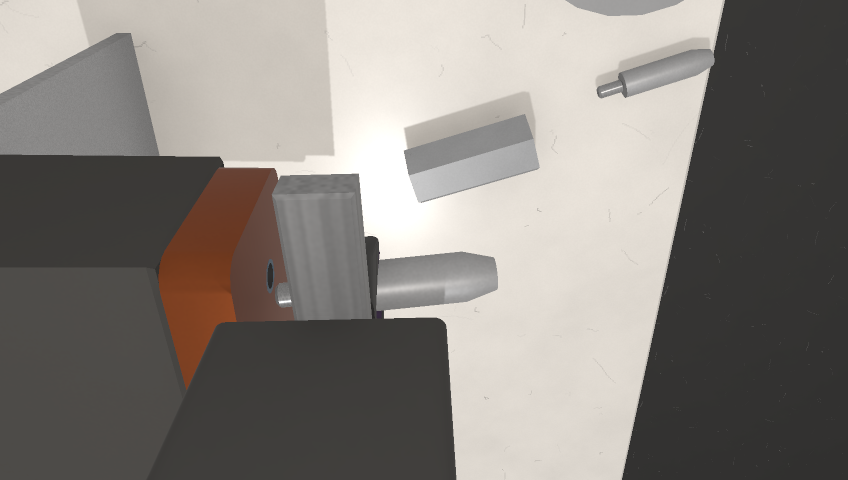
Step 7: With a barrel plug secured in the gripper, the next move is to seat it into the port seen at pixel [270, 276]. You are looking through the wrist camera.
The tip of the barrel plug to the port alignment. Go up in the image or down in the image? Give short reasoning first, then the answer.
Leading end at (277, 295), port at (270, 276)
Gap along the axis ≈ 3.2 mm
Pushed straight in, it lands at (262, 295)
Its miss has a component of 19.7 px down in the image
Scale that way ≈ 4.37 px/mm
Offset = 19.7 / 4.37 = 4.5 mm
So: up
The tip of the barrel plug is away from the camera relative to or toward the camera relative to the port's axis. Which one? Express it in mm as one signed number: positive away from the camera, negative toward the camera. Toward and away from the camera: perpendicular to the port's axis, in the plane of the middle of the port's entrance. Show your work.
Leading end at (277, 295), port at (270, 276)
Gap along the axis ≈ 3.2 mm
Pushed straight in, it lands at (262, 295)
Its miss has a component of 7.2 px toward the camera
Scale that way ≈ 1.01 px/mm
Offset = 7.2 / 1.01 = 7.1 mm
So: -7.1
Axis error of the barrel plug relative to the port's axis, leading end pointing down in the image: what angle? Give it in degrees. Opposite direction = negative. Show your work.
Leading end at (277, 295)
30 mm back along its center line: (410, 282)
If it were straight, that would be at (411, 295)
The difference has a component of 13.6 px up in the image
At about 4.46 px/mm, that's 13.6 / 4.46 = 3.0 mm
Its tail end leans asin(3.0 / 30) = 6° that way, so its leading end points down in the image
So: 6
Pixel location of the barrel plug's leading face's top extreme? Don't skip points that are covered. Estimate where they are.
(276, 287)
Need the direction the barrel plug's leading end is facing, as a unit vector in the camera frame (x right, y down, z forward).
[-0.99, 0.10, -0.02]
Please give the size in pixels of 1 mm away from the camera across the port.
1.0
